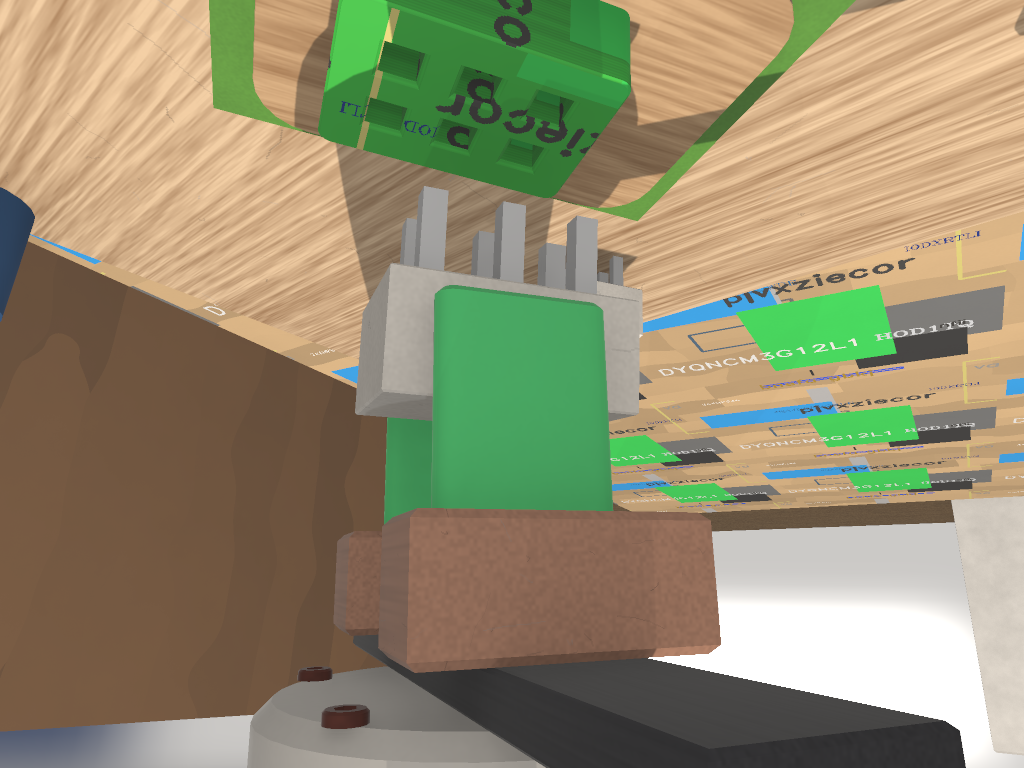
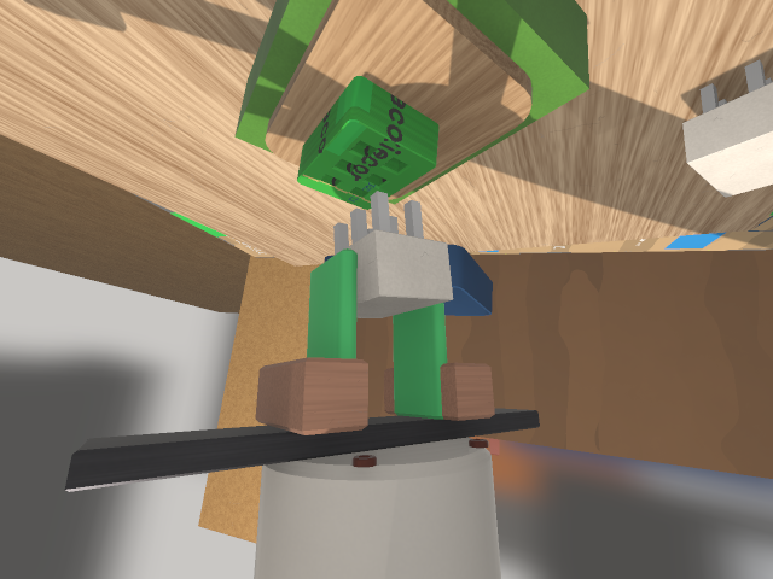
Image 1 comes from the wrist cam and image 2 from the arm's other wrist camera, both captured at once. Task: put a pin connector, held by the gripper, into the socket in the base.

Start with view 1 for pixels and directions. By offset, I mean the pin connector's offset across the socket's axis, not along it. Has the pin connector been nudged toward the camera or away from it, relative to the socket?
Away from it
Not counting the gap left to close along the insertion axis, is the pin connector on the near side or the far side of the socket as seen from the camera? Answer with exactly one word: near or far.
far
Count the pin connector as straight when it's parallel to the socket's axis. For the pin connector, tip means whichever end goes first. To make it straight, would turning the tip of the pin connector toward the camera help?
No
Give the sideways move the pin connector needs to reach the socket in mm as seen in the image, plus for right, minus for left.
-6.3 mm
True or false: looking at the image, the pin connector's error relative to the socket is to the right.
True
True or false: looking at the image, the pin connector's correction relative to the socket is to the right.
False
